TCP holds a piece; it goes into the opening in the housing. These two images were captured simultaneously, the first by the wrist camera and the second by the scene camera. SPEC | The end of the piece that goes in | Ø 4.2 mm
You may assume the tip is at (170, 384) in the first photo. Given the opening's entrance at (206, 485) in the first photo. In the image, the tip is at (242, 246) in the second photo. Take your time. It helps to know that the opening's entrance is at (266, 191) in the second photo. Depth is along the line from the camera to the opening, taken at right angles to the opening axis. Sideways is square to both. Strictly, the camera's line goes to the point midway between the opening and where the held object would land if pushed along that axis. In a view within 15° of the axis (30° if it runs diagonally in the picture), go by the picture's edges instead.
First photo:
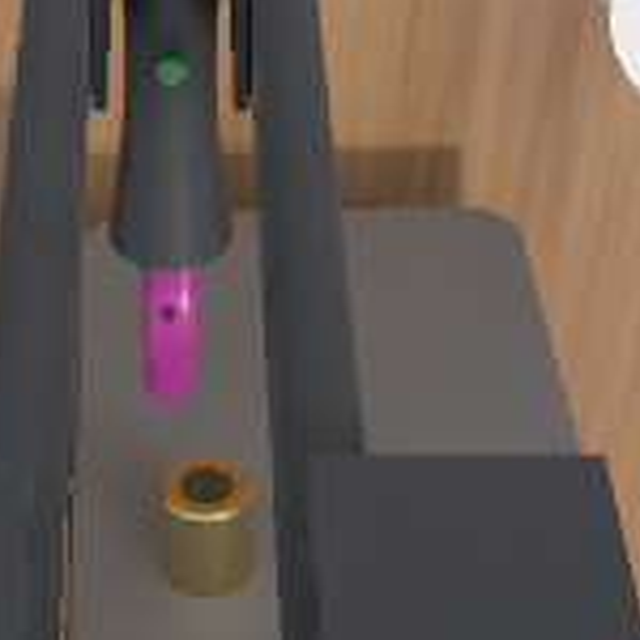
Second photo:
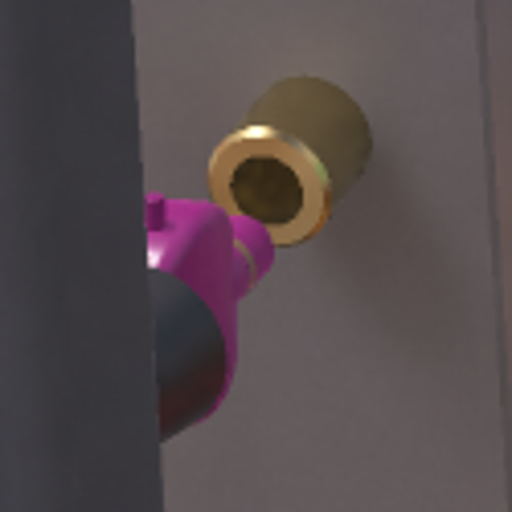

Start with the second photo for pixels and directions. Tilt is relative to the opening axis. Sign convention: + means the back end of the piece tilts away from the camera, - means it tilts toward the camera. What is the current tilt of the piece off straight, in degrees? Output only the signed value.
-3
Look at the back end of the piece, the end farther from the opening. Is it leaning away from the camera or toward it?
Toward it
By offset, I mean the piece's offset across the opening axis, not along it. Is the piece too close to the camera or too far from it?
Too close
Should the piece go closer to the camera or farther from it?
Farther
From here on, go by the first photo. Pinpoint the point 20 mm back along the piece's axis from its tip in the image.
(170, 191)
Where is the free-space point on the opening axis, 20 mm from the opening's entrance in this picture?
(204, 293)
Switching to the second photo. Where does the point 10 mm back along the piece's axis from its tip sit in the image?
(180, 308)
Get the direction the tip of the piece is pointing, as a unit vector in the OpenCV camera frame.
[0.32, -0.45, 0.84]
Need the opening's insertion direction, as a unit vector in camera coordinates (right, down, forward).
[0.30, -0.52, 0.80]
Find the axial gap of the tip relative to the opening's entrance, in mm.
12.4
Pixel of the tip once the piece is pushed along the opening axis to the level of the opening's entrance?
(309, 161)
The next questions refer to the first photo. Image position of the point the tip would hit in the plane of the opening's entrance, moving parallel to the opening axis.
(172, 503)
